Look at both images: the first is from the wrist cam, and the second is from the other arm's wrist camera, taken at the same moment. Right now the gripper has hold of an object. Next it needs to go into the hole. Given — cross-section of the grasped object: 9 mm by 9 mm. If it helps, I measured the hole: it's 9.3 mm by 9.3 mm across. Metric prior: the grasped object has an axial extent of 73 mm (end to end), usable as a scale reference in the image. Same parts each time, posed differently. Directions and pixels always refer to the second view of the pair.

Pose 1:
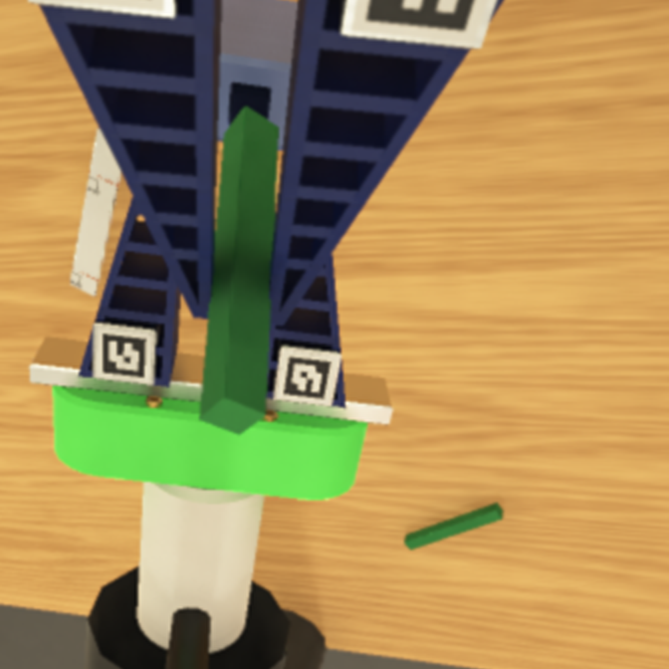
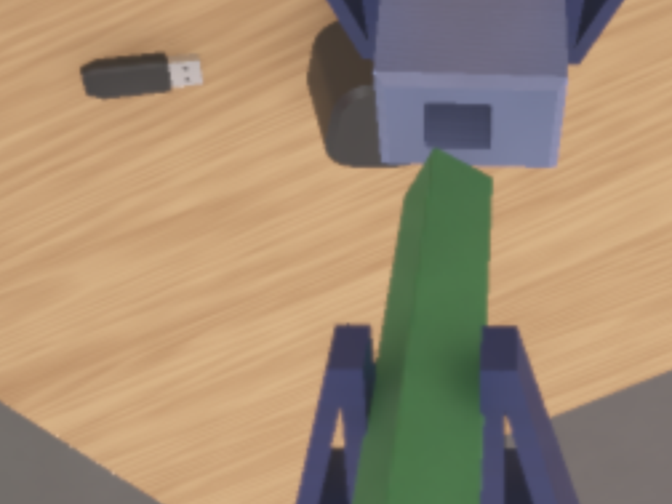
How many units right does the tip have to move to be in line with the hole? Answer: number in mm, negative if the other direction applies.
+1.1
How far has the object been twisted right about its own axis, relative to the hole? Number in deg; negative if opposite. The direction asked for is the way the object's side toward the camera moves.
+28
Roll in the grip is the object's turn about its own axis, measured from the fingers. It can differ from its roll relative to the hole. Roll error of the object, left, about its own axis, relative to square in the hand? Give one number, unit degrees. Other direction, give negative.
-30
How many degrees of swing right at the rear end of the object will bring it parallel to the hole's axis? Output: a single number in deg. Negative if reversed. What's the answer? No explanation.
+2
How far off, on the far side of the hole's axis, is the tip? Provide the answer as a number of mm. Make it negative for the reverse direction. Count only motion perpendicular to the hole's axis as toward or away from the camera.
-1.3
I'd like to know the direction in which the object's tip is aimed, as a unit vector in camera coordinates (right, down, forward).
[0.01, -0.61, 0.79]

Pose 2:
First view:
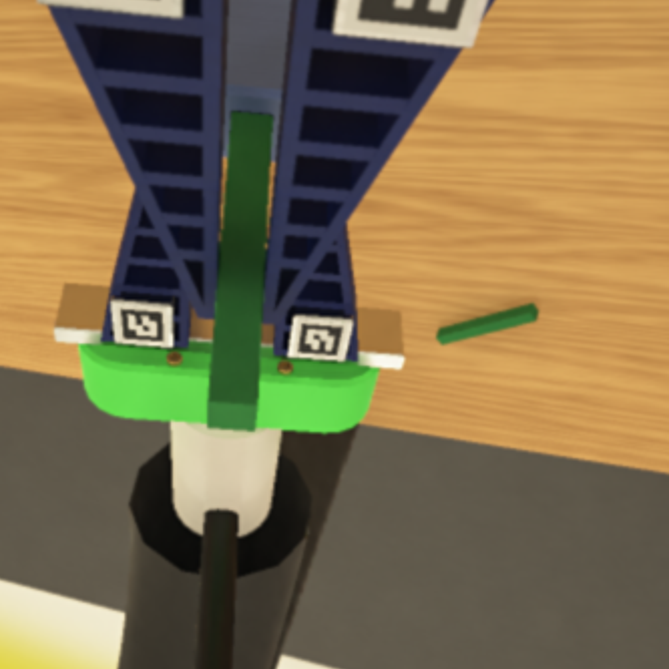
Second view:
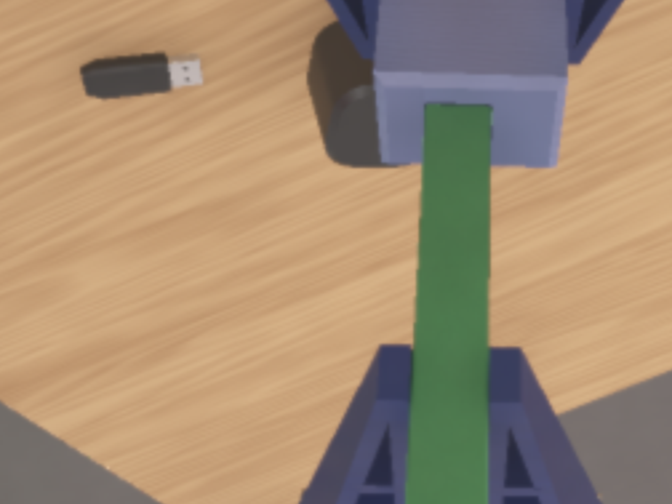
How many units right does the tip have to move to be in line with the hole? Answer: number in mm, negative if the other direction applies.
0.0
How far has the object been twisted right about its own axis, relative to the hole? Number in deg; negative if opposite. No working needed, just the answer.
0
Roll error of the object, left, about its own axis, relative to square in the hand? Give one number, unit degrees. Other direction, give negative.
0
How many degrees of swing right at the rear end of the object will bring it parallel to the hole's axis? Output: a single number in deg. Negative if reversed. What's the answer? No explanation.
0
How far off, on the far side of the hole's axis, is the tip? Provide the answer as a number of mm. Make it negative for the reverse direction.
0.0
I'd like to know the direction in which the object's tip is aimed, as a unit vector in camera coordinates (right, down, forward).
[0.00, -0.86, 0.51]

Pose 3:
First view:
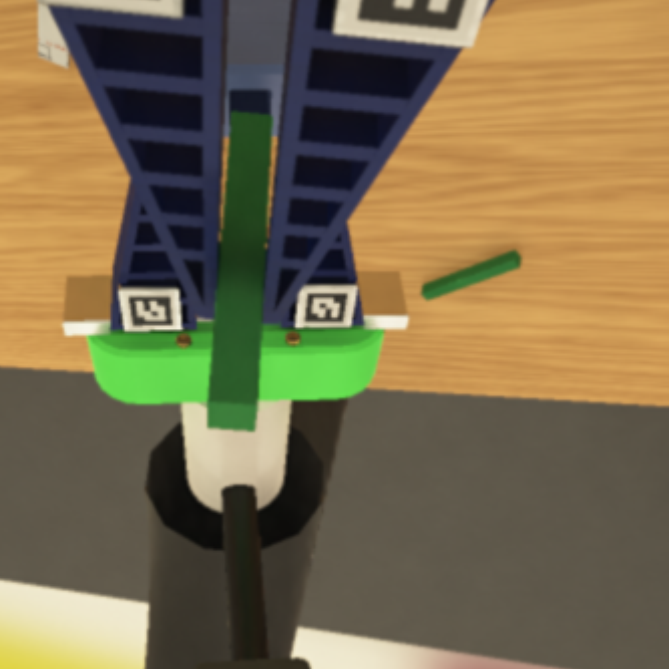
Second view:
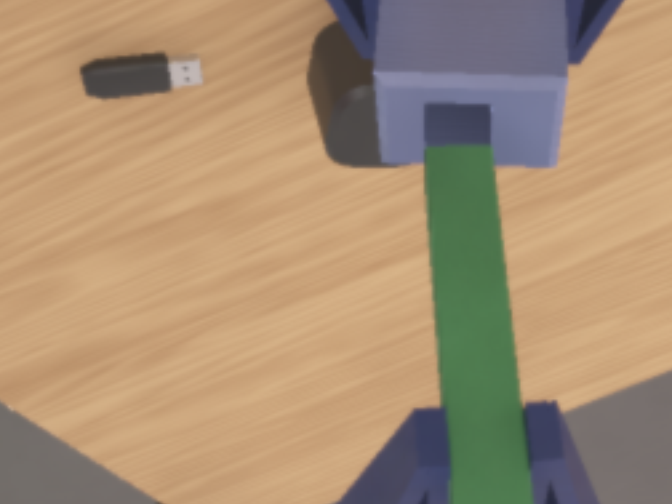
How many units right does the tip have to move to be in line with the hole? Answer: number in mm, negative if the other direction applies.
-0.1
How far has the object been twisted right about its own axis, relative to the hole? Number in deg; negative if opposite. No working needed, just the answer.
+2
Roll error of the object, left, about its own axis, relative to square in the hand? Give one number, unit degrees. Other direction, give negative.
0
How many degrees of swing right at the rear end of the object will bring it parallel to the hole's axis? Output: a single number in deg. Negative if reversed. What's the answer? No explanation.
-6
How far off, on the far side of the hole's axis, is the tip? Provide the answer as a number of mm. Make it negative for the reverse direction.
+0.1
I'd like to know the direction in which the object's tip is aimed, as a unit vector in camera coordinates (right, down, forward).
[-0.10, -0.87, 0.48]

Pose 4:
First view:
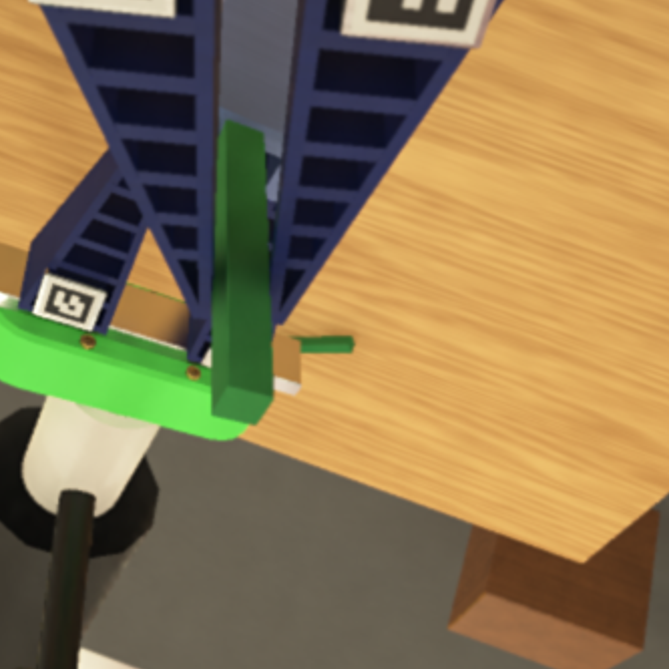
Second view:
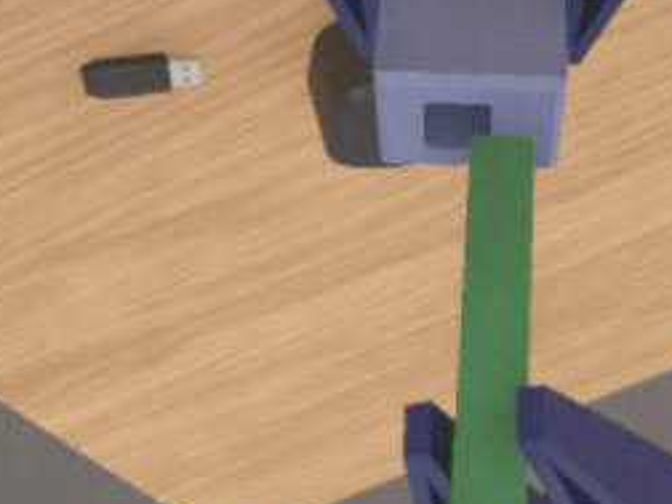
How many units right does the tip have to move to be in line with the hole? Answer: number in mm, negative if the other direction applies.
-6.3
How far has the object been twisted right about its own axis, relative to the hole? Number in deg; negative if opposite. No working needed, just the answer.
-2
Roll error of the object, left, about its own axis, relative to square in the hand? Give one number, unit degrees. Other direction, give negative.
-18
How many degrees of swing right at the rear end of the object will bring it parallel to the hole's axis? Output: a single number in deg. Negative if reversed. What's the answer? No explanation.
+2
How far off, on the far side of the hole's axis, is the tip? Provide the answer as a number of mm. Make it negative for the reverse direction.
+4.7
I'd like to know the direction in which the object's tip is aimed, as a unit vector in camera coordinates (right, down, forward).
[0.03, -0.91, 0.41]
